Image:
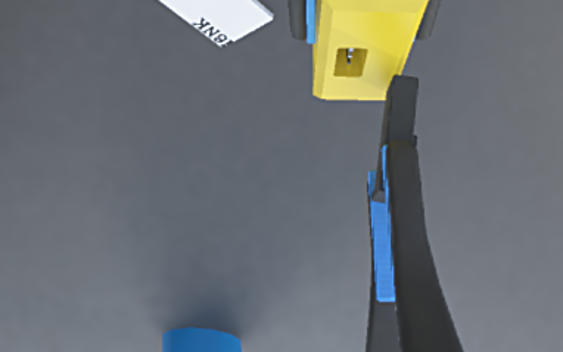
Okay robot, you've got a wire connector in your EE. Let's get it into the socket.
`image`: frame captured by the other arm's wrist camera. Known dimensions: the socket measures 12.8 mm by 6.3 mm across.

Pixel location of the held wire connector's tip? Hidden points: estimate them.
(402, 84)
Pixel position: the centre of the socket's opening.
(350, 63)
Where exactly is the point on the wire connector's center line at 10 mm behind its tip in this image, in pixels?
(397, 128)
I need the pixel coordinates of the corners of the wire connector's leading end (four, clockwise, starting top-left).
(393, 73), (419, 77), (409, 95), (385, 91)
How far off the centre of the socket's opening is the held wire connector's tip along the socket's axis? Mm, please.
1 mm
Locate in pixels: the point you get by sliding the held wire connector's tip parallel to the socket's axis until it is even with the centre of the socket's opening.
(401, 80)
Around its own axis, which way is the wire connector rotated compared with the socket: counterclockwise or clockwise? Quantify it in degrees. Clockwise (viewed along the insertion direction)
0°
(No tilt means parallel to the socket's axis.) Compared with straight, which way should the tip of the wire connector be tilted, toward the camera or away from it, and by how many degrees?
Away from the camera, 5°
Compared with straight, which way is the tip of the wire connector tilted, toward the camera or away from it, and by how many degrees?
Toward the camera, 5°
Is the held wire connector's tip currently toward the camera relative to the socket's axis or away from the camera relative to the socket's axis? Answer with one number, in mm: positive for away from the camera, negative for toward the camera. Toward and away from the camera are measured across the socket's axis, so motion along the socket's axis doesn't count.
9
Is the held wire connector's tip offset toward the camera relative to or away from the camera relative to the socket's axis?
Away
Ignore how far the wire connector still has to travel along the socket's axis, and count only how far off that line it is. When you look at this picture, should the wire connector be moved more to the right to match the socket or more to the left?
left
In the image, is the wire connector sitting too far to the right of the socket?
Yes
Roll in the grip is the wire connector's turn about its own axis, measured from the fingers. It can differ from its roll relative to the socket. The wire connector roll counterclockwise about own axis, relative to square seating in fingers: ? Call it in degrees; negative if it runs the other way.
2
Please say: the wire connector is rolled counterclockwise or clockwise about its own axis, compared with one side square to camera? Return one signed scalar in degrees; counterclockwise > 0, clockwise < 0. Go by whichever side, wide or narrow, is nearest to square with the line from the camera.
-7
